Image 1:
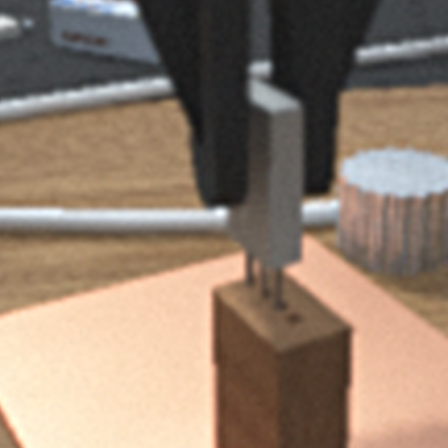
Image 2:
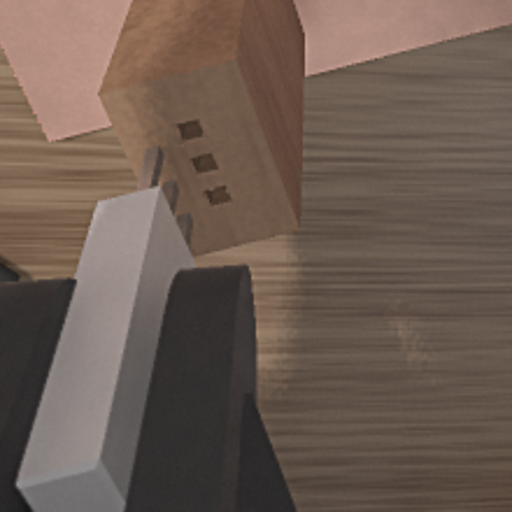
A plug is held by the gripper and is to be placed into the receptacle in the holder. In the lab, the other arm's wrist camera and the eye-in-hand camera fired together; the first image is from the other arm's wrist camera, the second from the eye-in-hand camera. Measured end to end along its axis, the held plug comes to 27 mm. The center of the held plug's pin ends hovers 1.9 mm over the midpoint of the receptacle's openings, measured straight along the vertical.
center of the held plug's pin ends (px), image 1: x=262, y=297
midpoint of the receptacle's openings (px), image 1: x=280, y=306
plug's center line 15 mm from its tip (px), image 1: x=263, y=188
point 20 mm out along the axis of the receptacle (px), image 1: x=280, y=161
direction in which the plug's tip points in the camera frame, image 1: [-0.03, 0.92, 0.39]
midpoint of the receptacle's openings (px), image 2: x=204, y=165
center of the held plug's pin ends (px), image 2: x=170, y=186
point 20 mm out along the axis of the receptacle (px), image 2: x=166, y=384
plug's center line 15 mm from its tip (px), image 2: x=137, y=348
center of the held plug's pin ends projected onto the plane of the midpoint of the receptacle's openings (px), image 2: x=174, y=170
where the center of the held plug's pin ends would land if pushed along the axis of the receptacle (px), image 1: x=262, y=309
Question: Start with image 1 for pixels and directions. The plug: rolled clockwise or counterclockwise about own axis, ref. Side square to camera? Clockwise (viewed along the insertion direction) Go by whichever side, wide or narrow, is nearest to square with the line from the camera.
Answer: counterclockwise
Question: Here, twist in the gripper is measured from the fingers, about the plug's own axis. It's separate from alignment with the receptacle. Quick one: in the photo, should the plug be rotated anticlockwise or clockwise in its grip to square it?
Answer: It should be rotated clockwise in its grip.
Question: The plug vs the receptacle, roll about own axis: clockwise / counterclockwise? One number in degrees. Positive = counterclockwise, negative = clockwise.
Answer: 0
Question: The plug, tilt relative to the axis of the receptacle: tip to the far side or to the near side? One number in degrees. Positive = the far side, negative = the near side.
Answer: 0
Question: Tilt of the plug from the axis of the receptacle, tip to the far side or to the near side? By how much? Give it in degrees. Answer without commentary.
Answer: 0 deg
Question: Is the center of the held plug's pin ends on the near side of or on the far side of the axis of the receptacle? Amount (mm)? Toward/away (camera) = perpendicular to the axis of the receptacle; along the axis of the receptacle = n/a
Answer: 0.9 mm to the near side
